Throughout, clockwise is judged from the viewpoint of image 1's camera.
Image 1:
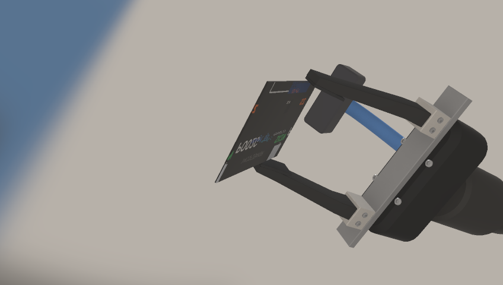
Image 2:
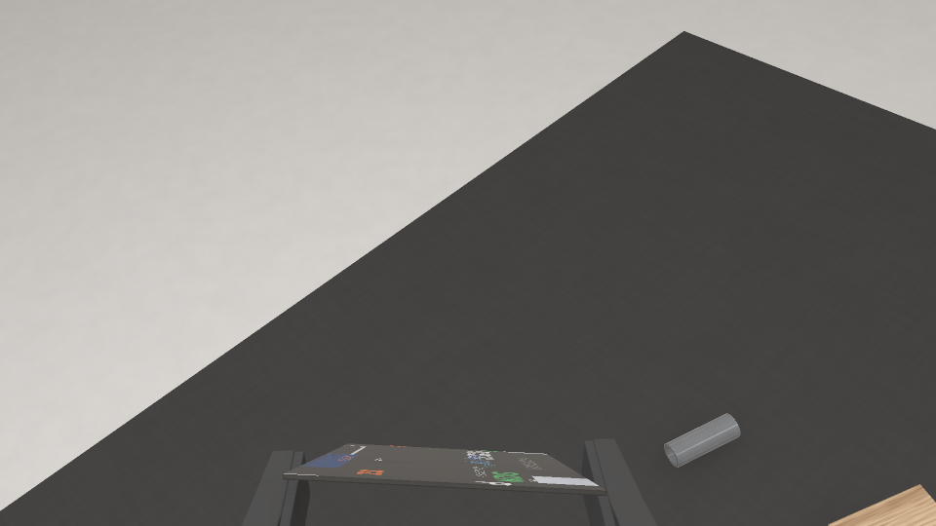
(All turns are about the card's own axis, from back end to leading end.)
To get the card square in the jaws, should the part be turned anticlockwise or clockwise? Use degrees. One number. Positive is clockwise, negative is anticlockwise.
5

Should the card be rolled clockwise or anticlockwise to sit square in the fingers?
Clockwise
